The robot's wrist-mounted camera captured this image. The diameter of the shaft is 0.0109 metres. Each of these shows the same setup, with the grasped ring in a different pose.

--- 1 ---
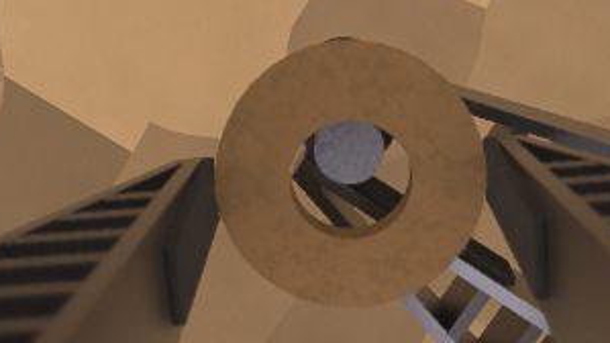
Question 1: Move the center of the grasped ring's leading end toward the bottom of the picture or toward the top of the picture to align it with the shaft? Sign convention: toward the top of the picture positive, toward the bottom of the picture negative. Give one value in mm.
3
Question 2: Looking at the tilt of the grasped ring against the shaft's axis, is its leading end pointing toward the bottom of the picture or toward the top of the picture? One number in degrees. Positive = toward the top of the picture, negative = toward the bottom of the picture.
0
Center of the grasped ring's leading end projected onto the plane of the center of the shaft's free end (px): (350, 170)
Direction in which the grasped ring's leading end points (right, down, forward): [-0.01, -0.27, 0.96]
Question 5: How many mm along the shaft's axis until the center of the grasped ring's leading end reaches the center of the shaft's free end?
Unclear when looking along the axis: about 0 to 7 mm. A look from the side would settle it.

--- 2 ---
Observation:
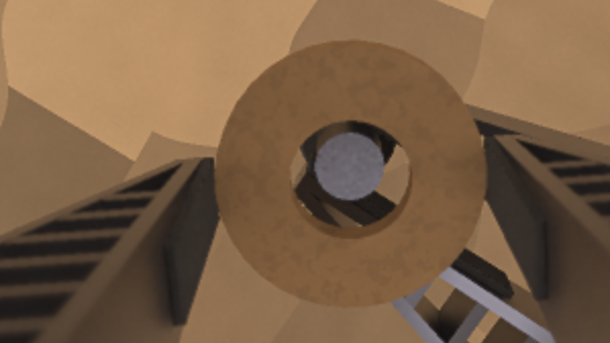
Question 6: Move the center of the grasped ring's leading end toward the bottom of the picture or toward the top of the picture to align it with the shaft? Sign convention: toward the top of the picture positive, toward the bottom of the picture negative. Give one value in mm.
0
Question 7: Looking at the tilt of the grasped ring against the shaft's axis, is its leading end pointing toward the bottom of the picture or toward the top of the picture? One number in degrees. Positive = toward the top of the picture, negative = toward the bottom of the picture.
0
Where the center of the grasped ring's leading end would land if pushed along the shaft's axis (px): (349, 166)
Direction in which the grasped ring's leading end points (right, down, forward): [-0.01, -0.27, 0.96]
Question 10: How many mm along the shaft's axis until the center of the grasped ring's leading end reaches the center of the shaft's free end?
Unclear when looking along the axis: about 0 to 9 mm. A look from the side would settle it.

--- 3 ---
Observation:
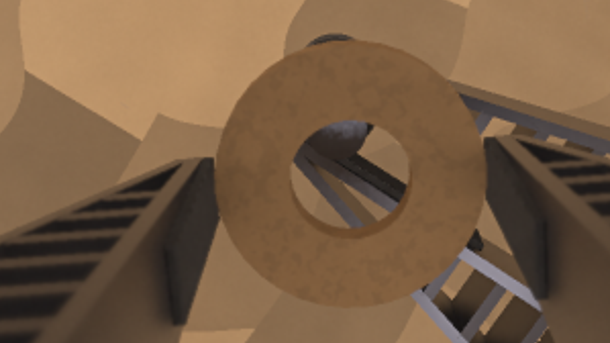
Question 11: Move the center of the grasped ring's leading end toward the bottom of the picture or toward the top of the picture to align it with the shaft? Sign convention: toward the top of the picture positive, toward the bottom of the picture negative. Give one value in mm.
0
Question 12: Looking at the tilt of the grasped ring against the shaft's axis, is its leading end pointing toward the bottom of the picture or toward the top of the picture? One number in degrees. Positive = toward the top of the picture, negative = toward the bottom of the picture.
0
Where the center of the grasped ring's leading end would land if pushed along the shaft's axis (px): (347, 132)
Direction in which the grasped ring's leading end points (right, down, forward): [-0.01, -0.26, 0.96]
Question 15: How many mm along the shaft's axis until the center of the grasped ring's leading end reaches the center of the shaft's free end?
Unclear when looking along the axis: about 14 to 34 mm. A look from the side would settle it.

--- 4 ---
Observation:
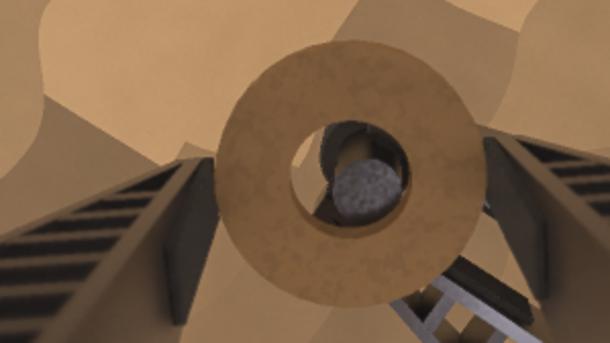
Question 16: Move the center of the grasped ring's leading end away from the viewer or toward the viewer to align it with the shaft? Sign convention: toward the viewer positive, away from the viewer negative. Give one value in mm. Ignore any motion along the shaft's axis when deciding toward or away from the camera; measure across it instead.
-4
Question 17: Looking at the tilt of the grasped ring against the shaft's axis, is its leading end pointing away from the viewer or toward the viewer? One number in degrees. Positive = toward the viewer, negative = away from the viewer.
0
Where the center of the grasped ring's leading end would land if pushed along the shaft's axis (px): (350, 169)
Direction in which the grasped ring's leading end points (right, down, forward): [-0.01, -0.27, 0.96]
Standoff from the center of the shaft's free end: 1 mm

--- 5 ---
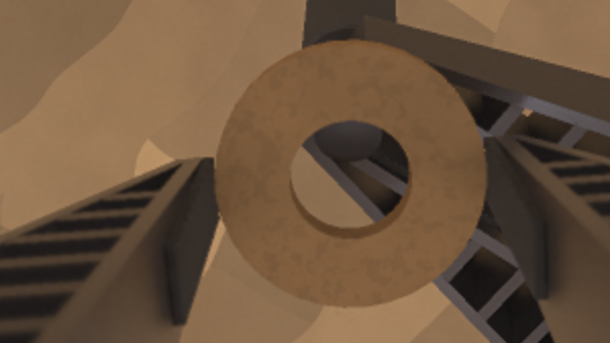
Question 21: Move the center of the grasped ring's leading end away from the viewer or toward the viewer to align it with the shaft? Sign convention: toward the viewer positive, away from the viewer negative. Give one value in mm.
2
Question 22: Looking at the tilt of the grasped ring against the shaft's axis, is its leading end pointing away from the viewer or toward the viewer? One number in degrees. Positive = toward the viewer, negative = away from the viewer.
-19
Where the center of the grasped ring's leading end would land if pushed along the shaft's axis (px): (350, 145)
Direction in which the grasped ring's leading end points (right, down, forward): [-0.01, -0.27, 0.96]
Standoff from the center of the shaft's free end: 7 mm

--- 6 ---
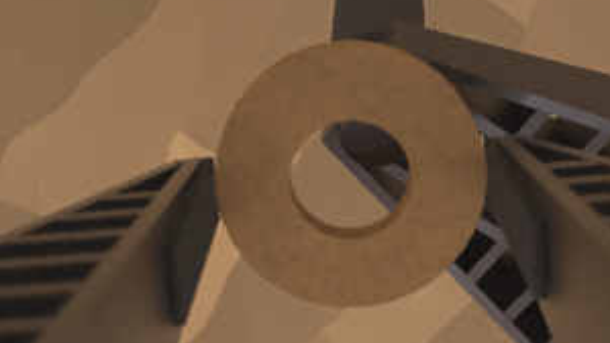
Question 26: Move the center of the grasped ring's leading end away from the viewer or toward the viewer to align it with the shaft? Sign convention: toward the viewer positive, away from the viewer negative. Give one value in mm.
1
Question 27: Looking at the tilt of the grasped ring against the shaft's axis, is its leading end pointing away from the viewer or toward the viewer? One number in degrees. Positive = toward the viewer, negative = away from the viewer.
-20
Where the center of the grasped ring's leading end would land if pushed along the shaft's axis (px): (352, 141)
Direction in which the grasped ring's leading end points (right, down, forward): [-0.01, -0.27, 0.96]
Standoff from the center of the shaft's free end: 8 mm

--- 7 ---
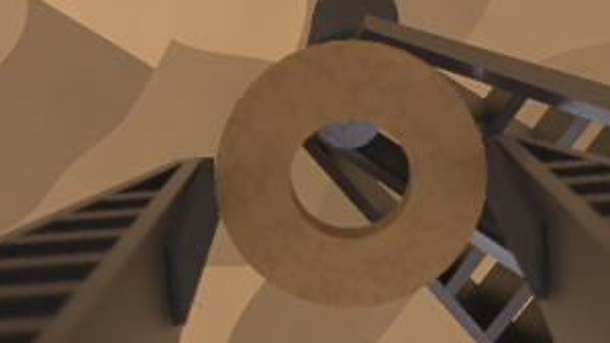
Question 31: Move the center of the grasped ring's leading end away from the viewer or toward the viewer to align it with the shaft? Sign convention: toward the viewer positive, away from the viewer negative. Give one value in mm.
7
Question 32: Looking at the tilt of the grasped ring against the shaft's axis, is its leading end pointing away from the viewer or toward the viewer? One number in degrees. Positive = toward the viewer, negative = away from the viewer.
-7
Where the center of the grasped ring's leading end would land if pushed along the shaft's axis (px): (350, 159)
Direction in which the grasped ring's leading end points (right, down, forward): [-0.01, -0.27, 0.96]
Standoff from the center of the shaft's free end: 5 mm

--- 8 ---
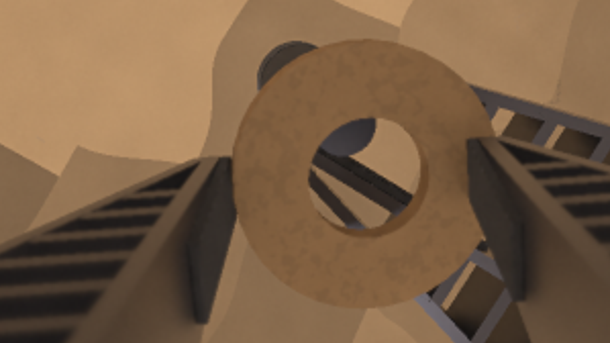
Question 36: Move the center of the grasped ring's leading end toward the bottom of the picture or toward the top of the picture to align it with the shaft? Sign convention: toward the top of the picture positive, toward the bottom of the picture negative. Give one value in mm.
5
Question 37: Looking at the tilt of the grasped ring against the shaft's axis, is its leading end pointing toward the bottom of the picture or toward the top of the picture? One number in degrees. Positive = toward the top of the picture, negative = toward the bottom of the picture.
0
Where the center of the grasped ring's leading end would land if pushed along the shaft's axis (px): (346, 155)
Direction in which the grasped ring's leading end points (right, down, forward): [-0.17, -0.20, 0.97]
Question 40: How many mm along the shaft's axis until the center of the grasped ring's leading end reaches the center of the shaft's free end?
Unclear when looking along the axis: about 1 to 21 mm. A look from the side would settle it.
